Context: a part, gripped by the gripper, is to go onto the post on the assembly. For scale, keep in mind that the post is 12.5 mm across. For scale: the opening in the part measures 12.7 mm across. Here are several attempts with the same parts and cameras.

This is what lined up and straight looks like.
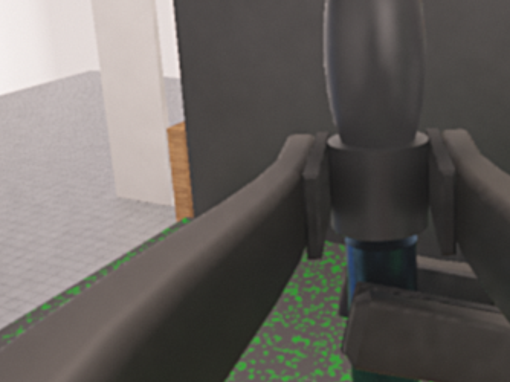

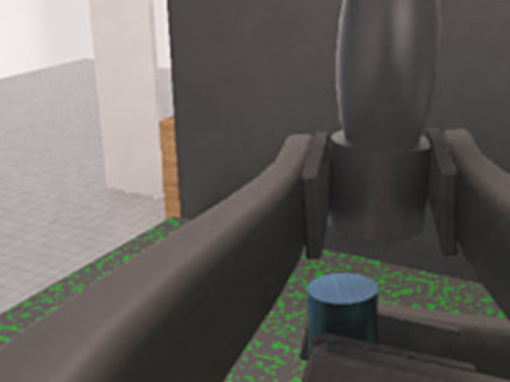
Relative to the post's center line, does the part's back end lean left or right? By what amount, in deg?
right, 3°
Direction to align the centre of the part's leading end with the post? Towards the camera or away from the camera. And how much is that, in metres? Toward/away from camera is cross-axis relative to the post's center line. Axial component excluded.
towards, 0.001 m
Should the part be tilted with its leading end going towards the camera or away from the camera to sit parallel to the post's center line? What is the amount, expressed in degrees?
0°

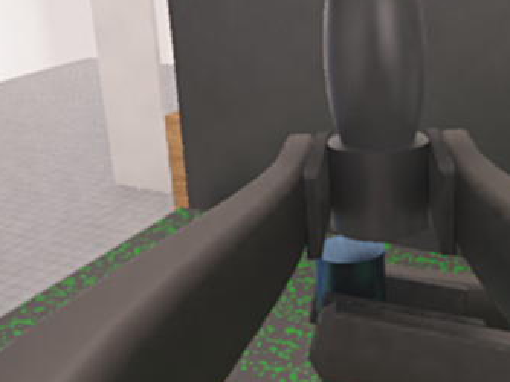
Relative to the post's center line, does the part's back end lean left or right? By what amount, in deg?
0°
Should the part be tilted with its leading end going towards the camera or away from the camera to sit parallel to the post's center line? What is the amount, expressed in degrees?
0°

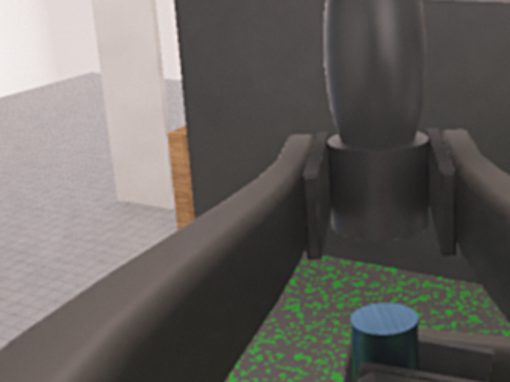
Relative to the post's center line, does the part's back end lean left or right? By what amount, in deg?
0°
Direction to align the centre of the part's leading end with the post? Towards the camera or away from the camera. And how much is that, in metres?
away, 0.004 m
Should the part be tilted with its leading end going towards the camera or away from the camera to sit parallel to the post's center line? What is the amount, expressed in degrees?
0°

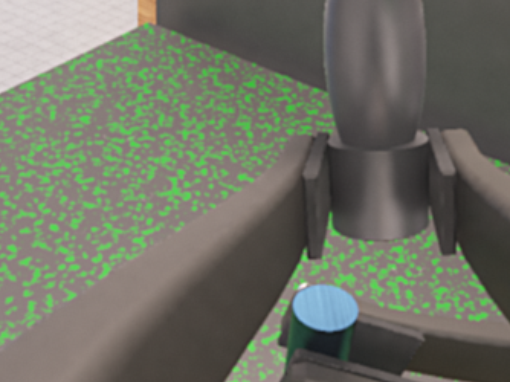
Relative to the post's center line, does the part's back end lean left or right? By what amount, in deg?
left, 12°
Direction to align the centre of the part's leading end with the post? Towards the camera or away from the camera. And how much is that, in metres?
away, 0.002 m
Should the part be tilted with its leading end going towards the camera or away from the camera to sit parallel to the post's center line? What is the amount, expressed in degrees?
away, 15°
